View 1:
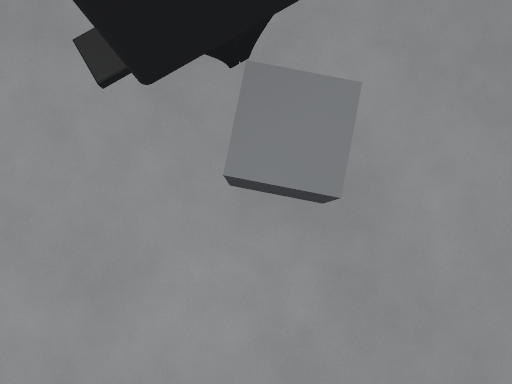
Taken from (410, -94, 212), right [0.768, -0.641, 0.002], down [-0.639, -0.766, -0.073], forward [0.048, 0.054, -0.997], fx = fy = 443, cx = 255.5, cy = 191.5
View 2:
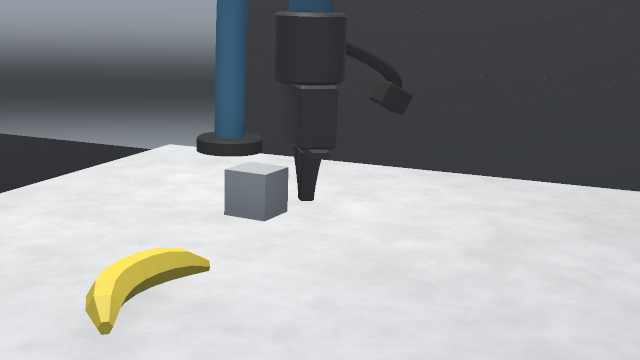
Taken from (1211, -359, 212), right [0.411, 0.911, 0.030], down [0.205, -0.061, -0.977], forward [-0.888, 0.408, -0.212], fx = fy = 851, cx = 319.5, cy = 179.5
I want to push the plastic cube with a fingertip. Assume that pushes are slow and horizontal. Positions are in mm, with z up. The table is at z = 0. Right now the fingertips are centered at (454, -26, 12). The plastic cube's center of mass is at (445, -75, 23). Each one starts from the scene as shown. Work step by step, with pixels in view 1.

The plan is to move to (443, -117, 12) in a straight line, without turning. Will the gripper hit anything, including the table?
Path of the gripper's tip: (232, 51) to (343, 217)
Height above the table: 12 mm to 12 mm
After 10 mm, a finger hits the plastic cube at (247, 61).
Answer: Yes.

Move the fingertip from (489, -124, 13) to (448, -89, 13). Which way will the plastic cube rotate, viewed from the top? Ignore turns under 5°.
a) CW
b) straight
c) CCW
Center of mass: (288, 139)
Path: (430, 163) to (313, 162)
Looking along the push, its line passes 9 mm left of the center of mass.
Pushing on the left turns it clockwise.
Answer: a

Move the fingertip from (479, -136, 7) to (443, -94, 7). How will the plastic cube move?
Center of mass: (288, 139)
Path: (426, 198) to (308, 177)
Looking along the push, its line passes 13 mm left of the center of mass.
Pushing on the left turns it clockwise.
Answer: It slides, and turns clockwise by about 35° (seen from above).

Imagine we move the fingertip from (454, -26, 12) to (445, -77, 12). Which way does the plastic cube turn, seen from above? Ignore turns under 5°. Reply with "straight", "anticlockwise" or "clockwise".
Center of mass: (288, 139)
Path: (232, 51) to (289, 146)
The line of the push goes through the center of mass.
The fingertip meets that side 31° from head-on, so it slides along it, and the force ends up right of the center of mass.
That turns it counterclockwise.
Answer: anticlockwise

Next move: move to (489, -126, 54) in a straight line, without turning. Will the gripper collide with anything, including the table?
Path of the gripper's tip: (232, 51) to (479, 150)
Height above the table: 12 mm to 54 mm
After 12 mm, a finger hits the plastic cube at (246, 60).
Answer: Yes

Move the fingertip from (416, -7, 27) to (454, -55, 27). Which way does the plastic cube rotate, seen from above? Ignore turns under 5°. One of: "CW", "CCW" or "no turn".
Center of mass: (288, 139)
Path: (136, 59) to (275, 86)
Looking along the push, its line passes 21 mm left of the center of mass.
Pushing on the left turns it clockwise.
Answer: CW
